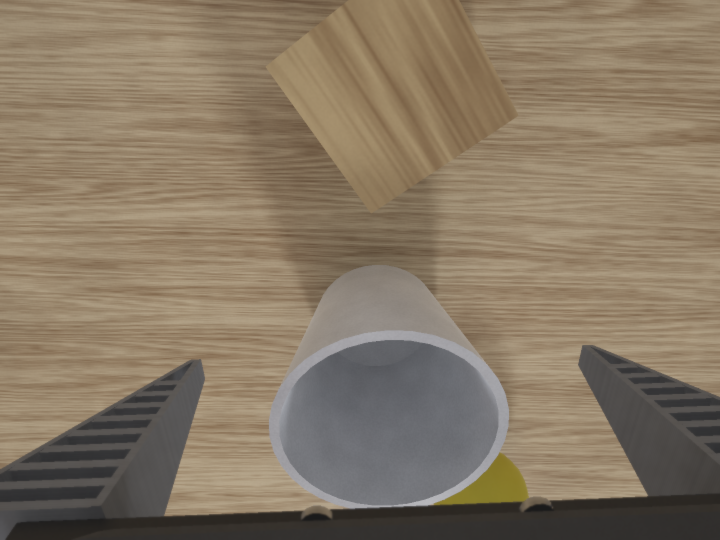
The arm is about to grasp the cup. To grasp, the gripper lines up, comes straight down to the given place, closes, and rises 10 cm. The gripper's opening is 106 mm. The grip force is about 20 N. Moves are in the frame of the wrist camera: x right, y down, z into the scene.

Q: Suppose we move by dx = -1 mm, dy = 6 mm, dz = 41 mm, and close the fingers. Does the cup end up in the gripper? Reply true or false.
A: true

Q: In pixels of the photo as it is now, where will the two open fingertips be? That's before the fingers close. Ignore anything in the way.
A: (237, 360) and (525, 350)

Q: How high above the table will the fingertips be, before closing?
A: 53 mm
